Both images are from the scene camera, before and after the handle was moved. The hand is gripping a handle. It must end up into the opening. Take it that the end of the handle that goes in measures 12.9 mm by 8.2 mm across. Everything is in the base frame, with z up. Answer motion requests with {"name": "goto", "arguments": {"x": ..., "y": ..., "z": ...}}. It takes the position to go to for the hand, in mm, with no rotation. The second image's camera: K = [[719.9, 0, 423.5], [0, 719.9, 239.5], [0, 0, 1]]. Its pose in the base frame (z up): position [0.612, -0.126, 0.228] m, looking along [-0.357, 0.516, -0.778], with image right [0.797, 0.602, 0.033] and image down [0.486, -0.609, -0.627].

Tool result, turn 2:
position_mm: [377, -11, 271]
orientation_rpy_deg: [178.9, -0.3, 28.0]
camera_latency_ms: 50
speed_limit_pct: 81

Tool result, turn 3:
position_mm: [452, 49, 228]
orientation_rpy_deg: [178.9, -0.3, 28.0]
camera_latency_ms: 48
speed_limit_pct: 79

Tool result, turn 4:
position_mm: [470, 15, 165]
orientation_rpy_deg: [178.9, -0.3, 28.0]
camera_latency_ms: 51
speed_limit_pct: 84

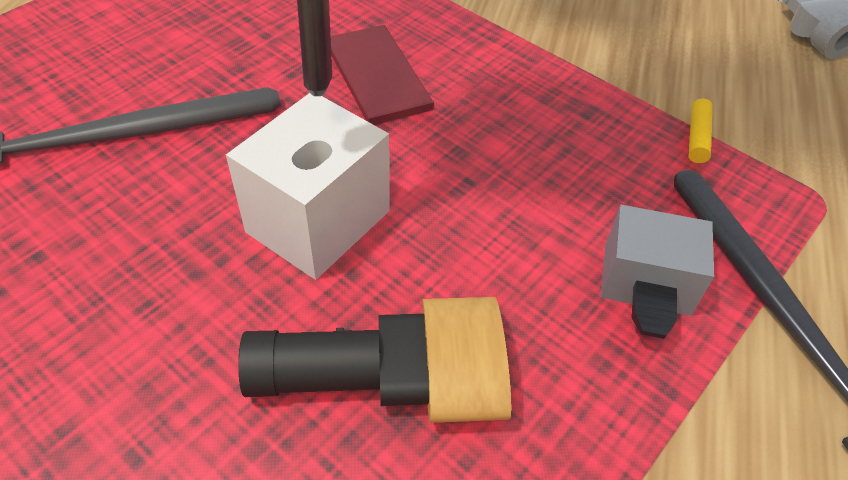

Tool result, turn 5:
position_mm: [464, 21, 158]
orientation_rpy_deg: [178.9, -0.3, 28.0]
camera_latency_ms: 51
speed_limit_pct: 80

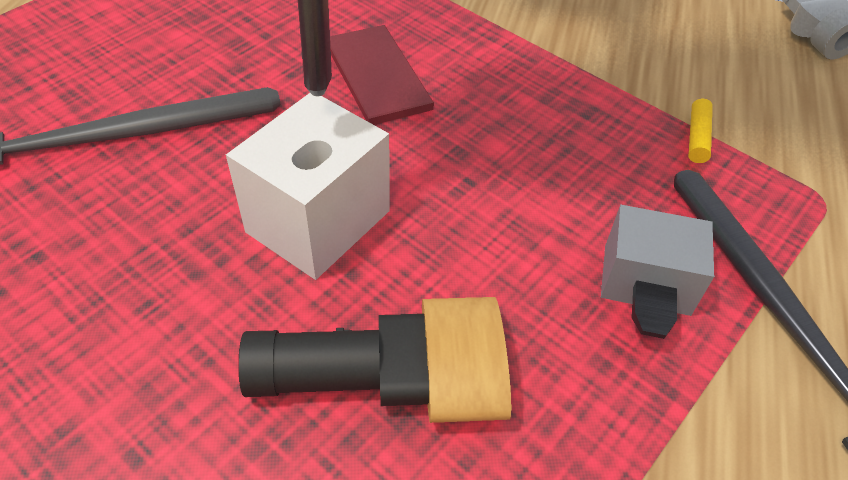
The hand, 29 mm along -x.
{"name": "goto", "arguments": {"x": 435, "y": 21, "z": 158}}
